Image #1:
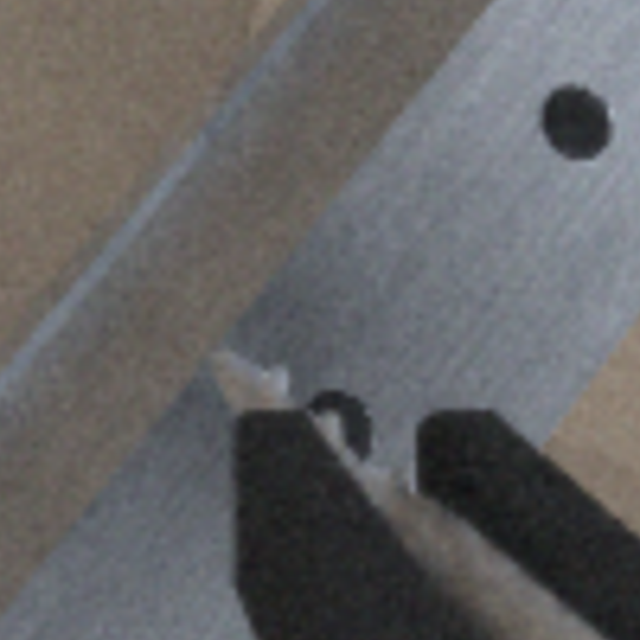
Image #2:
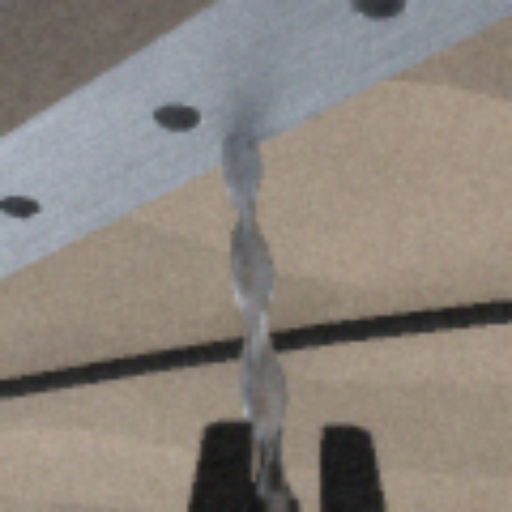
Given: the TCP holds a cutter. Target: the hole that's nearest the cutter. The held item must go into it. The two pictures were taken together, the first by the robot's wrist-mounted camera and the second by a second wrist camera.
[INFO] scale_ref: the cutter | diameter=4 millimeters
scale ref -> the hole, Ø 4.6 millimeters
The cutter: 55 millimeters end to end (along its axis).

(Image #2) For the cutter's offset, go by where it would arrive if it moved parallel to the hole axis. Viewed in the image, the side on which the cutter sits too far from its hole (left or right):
Right
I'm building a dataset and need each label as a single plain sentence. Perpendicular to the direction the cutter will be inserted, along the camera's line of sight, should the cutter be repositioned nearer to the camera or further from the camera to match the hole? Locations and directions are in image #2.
It should be repositioned nearer to the camera.
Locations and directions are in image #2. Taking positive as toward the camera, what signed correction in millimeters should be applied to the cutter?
+2.9 mm
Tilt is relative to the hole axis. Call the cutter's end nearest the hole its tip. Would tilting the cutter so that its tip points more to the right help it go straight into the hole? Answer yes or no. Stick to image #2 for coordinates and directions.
yes
